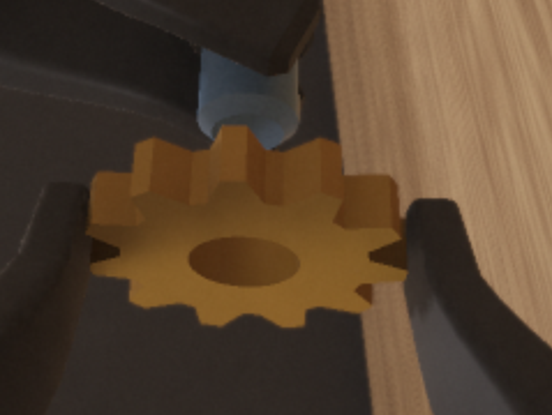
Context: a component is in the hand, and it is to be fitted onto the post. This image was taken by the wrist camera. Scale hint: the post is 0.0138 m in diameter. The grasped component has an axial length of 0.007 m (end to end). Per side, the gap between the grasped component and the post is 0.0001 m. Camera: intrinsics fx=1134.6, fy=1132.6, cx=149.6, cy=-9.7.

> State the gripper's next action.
It's lined up and straight, so slide it straight on.
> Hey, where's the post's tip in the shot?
(247, 133)
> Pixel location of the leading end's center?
(245, 211)
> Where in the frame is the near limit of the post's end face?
(248, 114)
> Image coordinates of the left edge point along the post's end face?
(211, 132)
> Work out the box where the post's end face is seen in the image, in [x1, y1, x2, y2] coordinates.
[211, 114, 283, 152]
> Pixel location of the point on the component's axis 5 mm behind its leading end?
(244, 246)
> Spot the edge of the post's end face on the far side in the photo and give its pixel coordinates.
(246, 152)
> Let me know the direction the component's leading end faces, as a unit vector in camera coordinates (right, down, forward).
[0.08, -0.77, 0.63]
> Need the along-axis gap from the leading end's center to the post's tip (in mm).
11.7
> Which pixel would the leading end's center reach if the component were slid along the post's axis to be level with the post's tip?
(247, 133)
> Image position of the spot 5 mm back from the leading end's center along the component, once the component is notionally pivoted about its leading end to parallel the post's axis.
(244, 246)
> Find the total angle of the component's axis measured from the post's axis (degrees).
0
